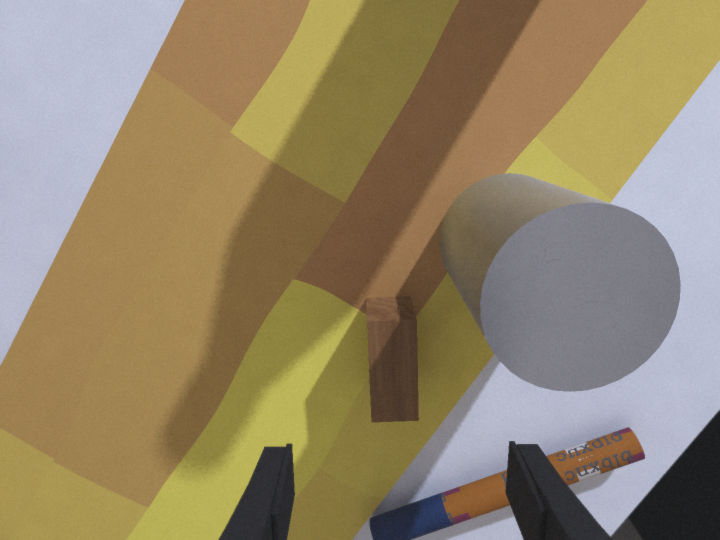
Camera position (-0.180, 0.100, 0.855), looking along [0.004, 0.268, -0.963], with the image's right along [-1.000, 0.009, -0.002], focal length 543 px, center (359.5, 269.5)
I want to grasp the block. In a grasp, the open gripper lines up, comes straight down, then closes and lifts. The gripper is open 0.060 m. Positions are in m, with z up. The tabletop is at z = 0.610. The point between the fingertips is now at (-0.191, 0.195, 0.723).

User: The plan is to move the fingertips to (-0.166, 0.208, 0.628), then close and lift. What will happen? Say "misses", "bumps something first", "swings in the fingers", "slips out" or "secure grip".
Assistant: bumps something first

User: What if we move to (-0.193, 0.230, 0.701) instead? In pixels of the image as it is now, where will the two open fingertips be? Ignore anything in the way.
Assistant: (311, 518) and (490, 516)

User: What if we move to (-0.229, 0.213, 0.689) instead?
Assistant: (415, 453) and (587, 452)

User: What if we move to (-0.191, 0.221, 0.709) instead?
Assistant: (302, 513) and (490, 512)
